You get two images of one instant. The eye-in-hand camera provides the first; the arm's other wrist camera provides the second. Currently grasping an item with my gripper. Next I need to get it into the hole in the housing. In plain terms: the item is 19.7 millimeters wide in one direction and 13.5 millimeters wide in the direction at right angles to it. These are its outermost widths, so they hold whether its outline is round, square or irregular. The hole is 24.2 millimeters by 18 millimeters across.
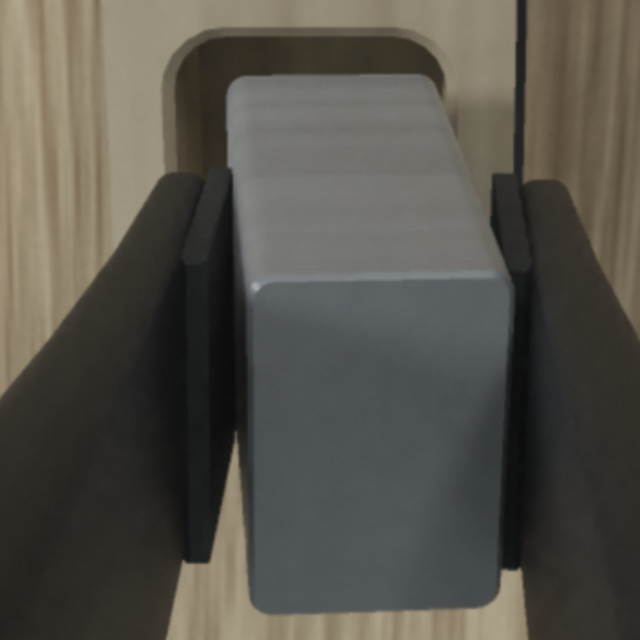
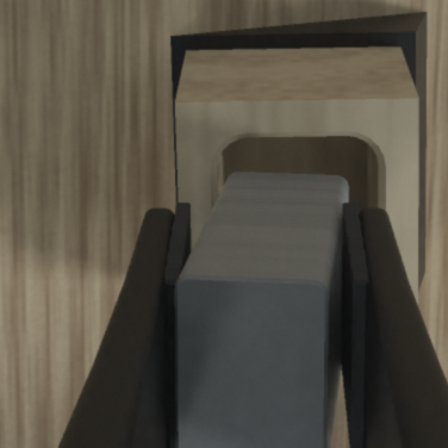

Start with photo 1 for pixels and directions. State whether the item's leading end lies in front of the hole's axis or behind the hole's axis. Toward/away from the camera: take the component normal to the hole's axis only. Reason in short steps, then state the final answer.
Photo 1: tip at (330, 217), hole at (311, 217)
Photo 2: tip at (286, 258), hole at (298, 241)
Let g be the gap along the axis, d the offset away from photo 1's camera, and s the offset to the right in photo 1
s ≈ 1.3 mm
In photo 1 it looks -0.1 mm out along the axis: 0.3 g + 0.96 d - 0.01 s = -0.1
In photo 2 it looks 1.9 mm out along the axis: 0.38 g - 0.91 d - 0.16 s = 1.9
Solving: g = 3.0 mm, d = -1.0 mm
Answer: In front
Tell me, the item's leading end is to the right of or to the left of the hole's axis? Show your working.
Tip at (330, 217), hole at (311, 217)
Gap along the axis ≈ 2.9 mm
Pushed straight in, it lands at (332, 205)
Its miss has a component of 19.1 px to the right
Scale that way ≈ 14.9 px/mm
Offset = 19.1 / 14.9 = 1.3 mm
Answer: Right
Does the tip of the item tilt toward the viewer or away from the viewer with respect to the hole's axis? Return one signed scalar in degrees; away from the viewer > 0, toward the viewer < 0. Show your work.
Tip at (330, 217)
30 mm back along its center line: (372, 420)
If it were straight, that would be at (311, 385)
The difference has a component of 29.0 px away from the viewer
At about 17.6 px/mm, that's 29.0 / 17.6 = 1.6 mm
Its rear end leans asin(1.6 / 30) = 3° that way, so its tip points toward the viewer
Answer: -3
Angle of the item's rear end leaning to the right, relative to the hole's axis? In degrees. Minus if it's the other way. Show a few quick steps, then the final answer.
Tip at (330, 217)
30 mm back along its center line: (372, 420)
If it were straight, that would be at (311, 385)
The difference has a component of 66.2 px to the right
At about 18.91 px/mm, that's 66.2 / 18.91 = 3.5 mm
Its rear end leans asin(3.5 / 30) = 7° that way, so its tip points to the left
Answer: +7
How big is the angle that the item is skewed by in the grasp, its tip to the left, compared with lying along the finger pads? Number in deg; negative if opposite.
+6
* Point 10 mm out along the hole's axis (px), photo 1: (304, 263)
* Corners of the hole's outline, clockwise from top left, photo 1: (171, 39), (447, 39), (444, 385), (183, 384)
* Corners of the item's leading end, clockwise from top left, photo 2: (226, 170), (348, 174), (346, 345), (226, 340)
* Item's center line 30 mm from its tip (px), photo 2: (255, 369)
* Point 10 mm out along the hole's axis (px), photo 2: (301, 277)
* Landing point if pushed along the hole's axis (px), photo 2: (286, 248)
